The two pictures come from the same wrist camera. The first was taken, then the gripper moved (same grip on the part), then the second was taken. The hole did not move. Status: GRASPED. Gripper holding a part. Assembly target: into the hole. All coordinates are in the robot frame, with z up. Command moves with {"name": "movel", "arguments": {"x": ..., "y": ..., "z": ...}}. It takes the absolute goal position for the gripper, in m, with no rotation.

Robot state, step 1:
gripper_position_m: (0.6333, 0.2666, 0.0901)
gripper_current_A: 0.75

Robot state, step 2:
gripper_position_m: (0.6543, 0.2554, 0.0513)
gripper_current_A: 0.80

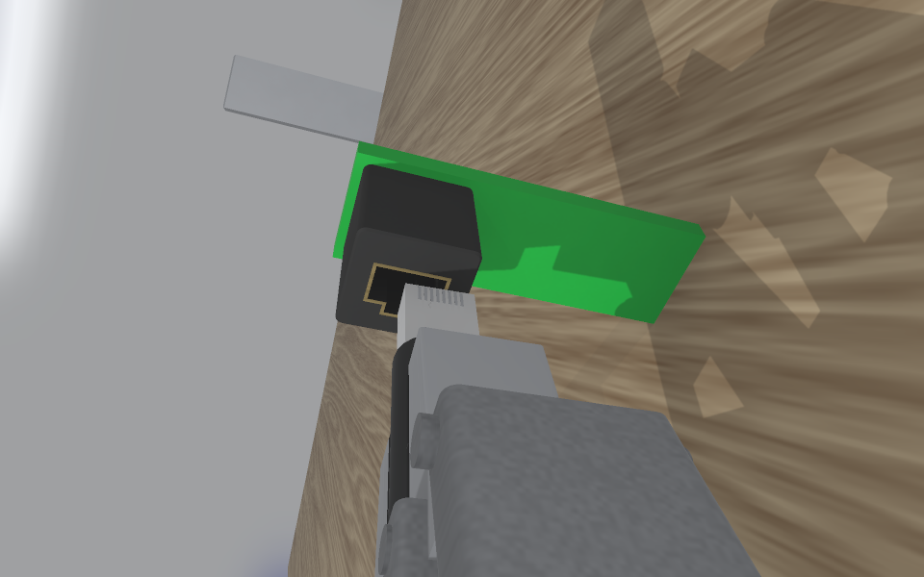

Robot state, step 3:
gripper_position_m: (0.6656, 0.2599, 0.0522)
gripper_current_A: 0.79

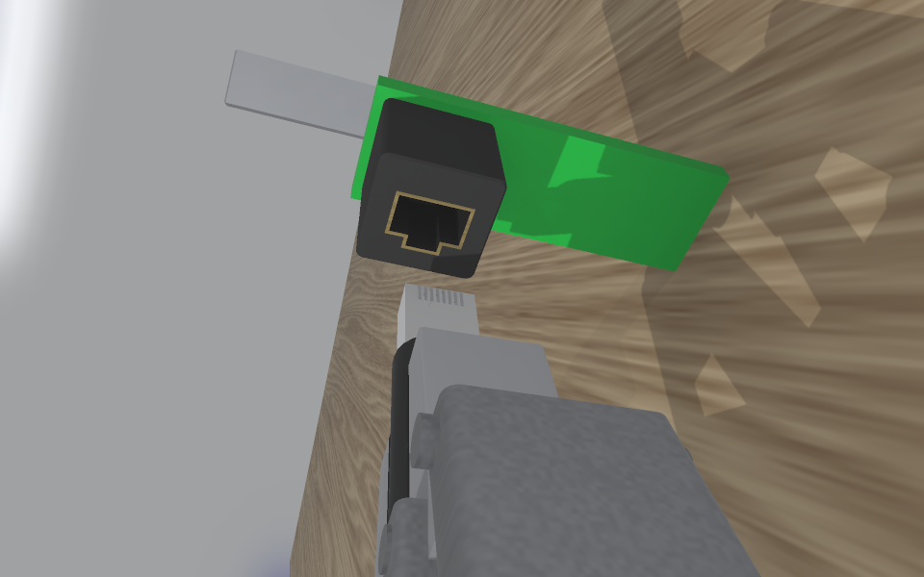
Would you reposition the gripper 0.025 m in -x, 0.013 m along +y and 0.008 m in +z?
{"name": "movel", "arguments": {"x": 0.6406, "y": 0.2729, "z": 0.0602}}
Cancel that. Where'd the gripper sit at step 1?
(0.6333, 0.2666, 0.0901)
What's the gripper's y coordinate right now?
0.2599
